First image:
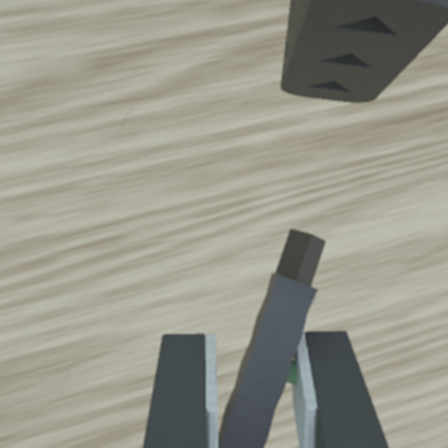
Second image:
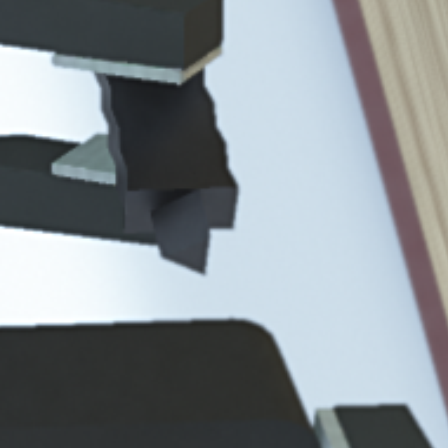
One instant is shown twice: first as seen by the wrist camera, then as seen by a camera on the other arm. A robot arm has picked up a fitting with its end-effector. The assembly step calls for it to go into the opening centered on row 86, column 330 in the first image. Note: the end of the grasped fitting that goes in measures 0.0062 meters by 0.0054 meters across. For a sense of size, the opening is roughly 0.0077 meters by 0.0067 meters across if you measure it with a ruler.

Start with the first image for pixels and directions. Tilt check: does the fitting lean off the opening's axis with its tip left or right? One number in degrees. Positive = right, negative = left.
13
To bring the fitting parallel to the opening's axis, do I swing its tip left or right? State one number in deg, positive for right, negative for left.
-13
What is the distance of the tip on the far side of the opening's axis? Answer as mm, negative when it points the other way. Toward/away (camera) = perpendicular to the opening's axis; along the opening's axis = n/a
7.0
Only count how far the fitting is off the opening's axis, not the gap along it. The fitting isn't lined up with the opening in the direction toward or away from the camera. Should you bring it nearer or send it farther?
Nearer
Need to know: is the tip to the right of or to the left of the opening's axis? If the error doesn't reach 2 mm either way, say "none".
none
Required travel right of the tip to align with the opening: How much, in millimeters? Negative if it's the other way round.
0.7
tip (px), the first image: [309, 234]
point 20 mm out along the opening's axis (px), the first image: [316, 213]
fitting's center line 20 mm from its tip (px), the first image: [268, 354]
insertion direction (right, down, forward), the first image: [0.12, -0.98, 0.16]
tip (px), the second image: [192, 257]
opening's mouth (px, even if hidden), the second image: [166, 383]
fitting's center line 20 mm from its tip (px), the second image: [165, 142]
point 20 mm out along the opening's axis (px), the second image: [134, 274]
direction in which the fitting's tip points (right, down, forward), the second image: [0.03, 0.60, -0.80]
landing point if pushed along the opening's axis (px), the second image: [237, 380]
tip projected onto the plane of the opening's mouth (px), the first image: [324, 95]
